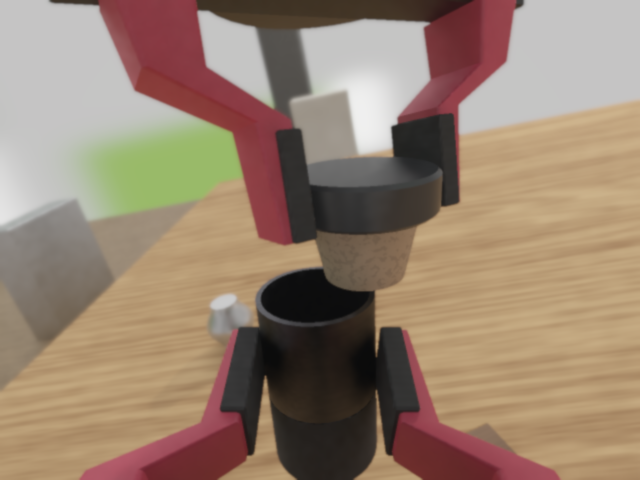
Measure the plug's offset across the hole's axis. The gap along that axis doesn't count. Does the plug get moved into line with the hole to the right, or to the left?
left

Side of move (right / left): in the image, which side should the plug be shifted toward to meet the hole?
Left

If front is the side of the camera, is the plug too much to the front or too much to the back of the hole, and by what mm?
Too much to the back, 8.1 mm.

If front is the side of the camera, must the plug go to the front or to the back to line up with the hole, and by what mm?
To the front, 8.1 mm.

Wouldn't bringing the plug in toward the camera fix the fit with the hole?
Yes
